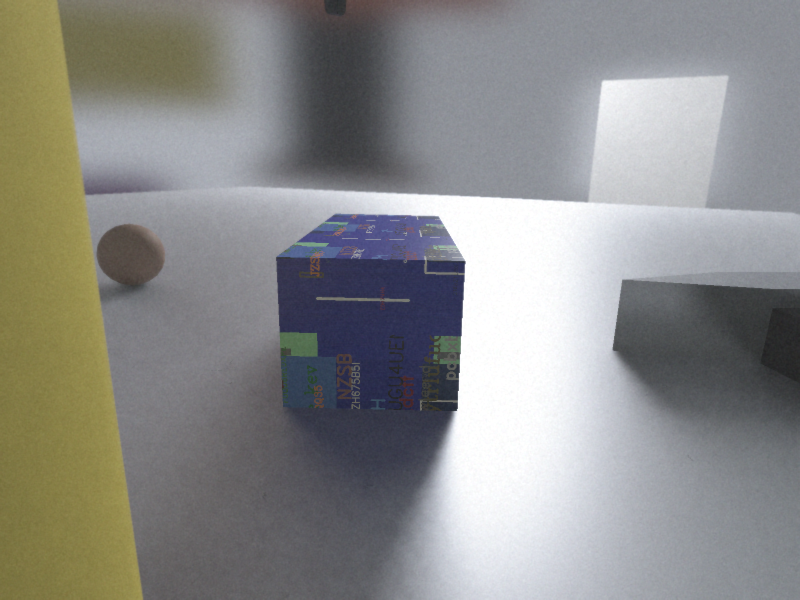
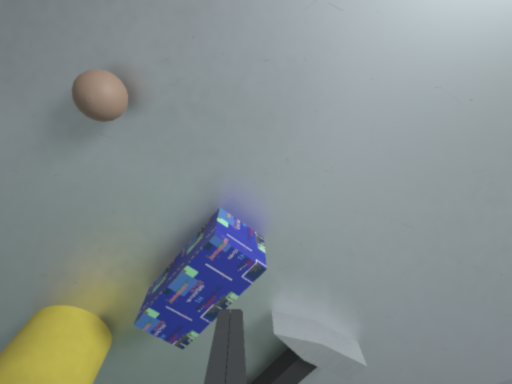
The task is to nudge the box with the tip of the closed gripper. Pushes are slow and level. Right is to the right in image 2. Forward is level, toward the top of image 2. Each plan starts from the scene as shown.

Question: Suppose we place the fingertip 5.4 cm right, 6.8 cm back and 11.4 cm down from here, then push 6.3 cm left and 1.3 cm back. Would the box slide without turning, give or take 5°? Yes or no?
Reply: No

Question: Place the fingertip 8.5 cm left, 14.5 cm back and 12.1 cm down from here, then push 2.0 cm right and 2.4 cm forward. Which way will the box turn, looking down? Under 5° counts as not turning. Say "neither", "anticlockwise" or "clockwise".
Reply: neither

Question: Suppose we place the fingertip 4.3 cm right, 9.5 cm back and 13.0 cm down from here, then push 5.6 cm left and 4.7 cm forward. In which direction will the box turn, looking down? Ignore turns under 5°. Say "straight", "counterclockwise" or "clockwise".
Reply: counterclockwise

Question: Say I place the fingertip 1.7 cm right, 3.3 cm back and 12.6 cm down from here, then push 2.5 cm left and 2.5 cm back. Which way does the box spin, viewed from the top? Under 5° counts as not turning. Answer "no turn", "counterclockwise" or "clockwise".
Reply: no turn

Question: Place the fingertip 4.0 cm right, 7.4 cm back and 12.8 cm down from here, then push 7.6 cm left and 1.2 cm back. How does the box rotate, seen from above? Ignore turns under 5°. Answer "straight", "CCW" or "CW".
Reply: CCW

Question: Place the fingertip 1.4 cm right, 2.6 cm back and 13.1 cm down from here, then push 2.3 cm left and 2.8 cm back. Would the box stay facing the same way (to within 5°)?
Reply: Yes.
